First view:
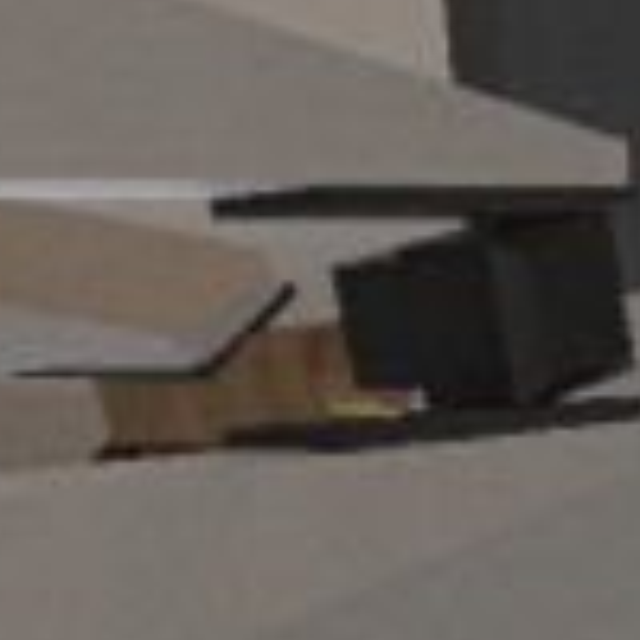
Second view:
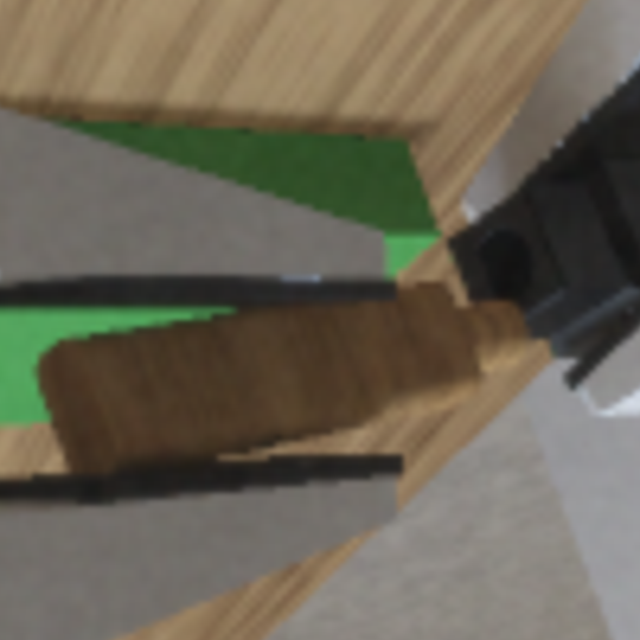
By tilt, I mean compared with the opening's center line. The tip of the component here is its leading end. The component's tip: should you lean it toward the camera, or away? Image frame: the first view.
away
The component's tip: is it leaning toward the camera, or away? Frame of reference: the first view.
toward
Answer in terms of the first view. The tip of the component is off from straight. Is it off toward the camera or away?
toward
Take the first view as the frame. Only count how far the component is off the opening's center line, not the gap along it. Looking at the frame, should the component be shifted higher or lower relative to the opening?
Higher
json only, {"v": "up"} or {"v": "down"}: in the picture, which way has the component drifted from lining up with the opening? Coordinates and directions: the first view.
{"v": "down"}
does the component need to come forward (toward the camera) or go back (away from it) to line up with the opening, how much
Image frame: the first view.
forward, 2.5 mm
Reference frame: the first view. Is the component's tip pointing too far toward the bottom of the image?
No
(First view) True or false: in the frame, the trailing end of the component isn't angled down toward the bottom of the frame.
False
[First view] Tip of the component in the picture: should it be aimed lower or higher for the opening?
lower
